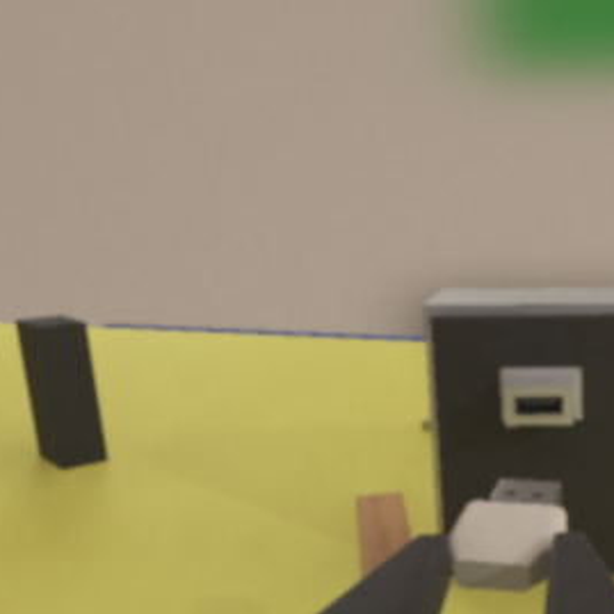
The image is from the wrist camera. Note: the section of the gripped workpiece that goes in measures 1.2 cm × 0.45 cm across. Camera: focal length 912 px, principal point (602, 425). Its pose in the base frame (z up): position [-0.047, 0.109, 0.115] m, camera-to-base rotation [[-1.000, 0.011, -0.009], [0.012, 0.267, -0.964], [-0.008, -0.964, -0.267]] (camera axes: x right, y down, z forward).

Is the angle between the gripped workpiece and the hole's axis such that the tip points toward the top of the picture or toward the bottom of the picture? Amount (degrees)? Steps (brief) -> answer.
Tip at (531, 490)
30 mm back along its center line: (491, 575)
If it were straight, that would be at (520, 551)
The difference has a component of 26.4 px toward the bottom of the picture
At about 5.55 px/mm, that's 26.4 / 5.55 = 4.8 mm
Its back end leans asin(4.8 / 30) = 9° that way, so its tip points toward the top of the picture
Final answer: 9° up

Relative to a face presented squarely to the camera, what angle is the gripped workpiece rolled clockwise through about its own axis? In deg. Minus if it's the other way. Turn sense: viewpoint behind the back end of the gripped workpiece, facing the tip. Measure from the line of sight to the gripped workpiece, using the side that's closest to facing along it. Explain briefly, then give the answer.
Across its tip, its midline runs from (501, 488) to (561, 492)
Square to the camera, that would run from (503, 477) to (559, 503)
So it's rolled about 25° counterclockwise
Final answer: -25

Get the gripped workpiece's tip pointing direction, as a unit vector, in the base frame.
[-0.16, -0.97, 0.16]

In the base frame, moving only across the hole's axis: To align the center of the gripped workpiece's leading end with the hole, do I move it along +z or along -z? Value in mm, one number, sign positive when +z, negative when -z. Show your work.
Move right ≈ -1.9 mm, along [-1.00, 0.00, -0.01]
Move toward the bottom of the picture ≈ -1.8 mm, along [0.01, 0.00, -1.00]
z: -1.9 × -0.01 + -1.8 × -1.0 = 1.8 mm
Final answer: 1.8

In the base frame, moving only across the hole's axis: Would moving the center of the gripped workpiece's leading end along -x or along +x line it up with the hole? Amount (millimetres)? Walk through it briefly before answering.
Move right ≈ -1.9 mm, along [-1.00, 0.00, -0.01]
Move toward the bottom of the picture ≈ -1.8 mm, along [0.01, 0.00, -1.00]
x: -1.9 × -1.0 + -1.8 × 0.01 = 1.9 mm
Final answer: 1.9 mm +x

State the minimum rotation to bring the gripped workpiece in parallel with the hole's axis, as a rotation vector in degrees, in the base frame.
[9, 0, 10]

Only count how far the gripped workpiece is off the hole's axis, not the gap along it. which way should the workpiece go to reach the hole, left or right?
left

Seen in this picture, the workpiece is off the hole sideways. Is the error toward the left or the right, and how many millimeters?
Toward the right, 1.9 mm

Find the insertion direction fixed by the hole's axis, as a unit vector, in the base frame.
[0.00, -1.00, 0.00]

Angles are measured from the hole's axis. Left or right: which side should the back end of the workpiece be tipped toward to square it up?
Right

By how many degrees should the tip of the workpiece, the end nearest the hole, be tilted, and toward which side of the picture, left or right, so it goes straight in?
9° to the left
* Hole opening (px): (538, 405)
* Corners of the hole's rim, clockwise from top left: (514, 397), (562, 396), (562, 414), (515, 415)
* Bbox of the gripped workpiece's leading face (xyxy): [501, 478, 561, 502]
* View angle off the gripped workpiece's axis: 32°

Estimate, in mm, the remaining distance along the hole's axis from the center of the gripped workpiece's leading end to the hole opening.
Unclear from nearly end-on: about 48 to 72 mm. A look from the side would help.
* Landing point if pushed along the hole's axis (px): (546, 412)
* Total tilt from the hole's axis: 13°
